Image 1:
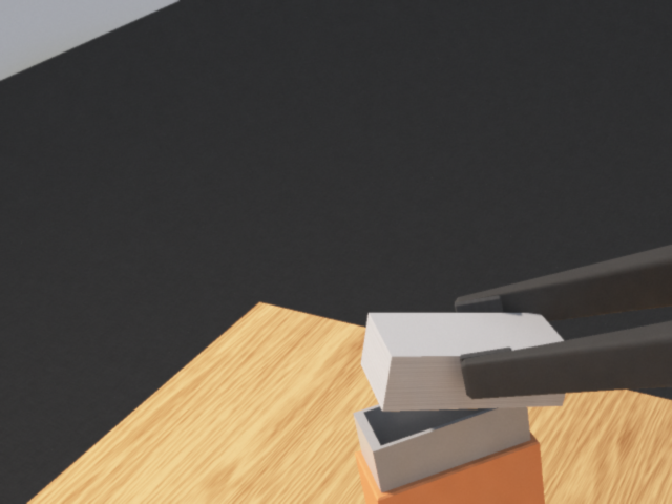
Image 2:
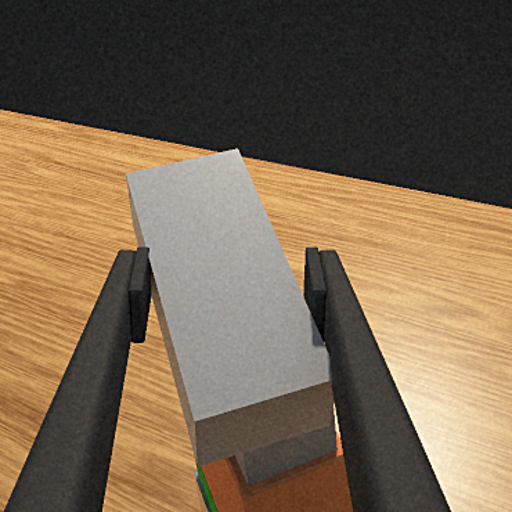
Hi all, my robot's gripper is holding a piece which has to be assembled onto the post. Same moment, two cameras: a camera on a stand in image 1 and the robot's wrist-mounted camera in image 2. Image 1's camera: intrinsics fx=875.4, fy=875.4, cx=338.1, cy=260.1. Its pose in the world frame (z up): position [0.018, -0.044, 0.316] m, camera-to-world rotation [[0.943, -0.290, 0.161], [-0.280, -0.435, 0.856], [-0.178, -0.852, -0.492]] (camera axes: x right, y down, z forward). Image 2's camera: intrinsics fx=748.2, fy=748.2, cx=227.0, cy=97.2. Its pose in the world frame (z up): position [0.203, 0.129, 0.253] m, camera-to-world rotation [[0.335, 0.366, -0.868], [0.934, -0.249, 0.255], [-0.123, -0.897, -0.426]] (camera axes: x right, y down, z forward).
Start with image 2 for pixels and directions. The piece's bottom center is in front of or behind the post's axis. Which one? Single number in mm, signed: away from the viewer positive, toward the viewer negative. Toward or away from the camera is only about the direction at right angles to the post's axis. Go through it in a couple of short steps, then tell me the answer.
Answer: Image 2: bottom at [220, 315], post at [240, 324]
Image 1: bottom at [459, 385], post at [438, 405]
Let g be the gap along the axis, d the offset away from image 2's camera, and s the offset to the right in image 2
s ≈ -3.9 mm
In image 2 it looks 2.3 mm out along the axis: 0.74 g + 0.67 d + 0.01 s = 2.3
In image 1 it looks 7.3 mm across the axis (right is positive): -1.0 d - 0.05 s = 7.3
Solving: g = 9.6 mm, d = -7.1 mm
Answer: -7.1
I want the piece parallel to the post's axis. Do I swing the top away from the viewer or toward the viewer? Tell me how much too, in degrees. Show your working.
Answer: If it were straight, the piece would be seen about 49° from end-on
It's seen about 32° from end-on
Its top leans 49 - 32 = 17° toward the viewer, so its bottom points away from the viewer
Answer: Away, 17 degrees
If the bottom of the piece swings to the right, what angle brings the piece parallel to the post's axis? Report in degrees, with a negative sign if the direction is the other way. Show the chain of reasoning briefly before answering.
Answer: Bottom at [220, 315]
10 mm back along its center line: [219, 287]
If it were straight, that would be at [214, 277]
The difference has a component of 4.3 px to the right
At about 4.99 px/mm, that's 4.3 / 4.99 = 0.9 mm
Its top leans asin(0.9 / 10) = 5° that way, so its bottom points to the left
Answer: 5
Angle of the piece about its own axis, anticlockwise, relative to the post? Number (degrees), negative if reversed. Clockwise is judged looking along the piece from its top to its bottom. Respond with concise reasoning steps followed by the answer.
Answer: Across its bottom, its midline runs from [161, 331] to [277, 299]
Matched to the post, that would run from [162, 334] to [276, 296]
So it's rolled about 4° clockwise
Answer: -4
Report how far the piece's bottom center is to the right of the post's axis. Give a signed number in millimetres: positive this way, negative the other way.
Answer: -3.9
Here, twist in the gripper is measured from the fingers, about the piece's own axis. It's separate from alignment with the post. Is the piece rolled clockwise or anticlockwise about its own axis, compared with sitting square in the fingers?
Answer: Anticlockwise
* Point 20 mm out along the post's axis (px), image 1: [430, 354]
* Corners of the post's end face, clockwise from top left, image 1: [353, 413], [498, 363], [526, 398], [372, 451]
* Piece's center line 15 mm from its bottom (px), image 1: [468, 342]
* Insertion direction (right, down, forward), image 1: [0.18, 0.85, 0.49]
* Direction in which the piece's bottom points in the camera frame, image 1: [-0.12, 0.91, 0.41]
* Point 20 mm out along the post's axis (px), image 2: [229, 251]
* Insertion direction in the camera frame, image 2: [0.12, 0.90, 0.43]
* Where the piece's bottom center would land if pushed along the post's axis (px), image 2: [226, 350]
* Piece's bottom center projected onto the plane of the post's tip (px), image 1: [463, 409]
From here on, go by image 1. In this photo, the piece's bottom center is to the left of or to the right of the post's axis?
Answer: Right
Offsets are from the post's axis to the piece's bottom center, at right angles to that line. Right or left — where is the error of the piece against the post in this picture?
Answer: Right
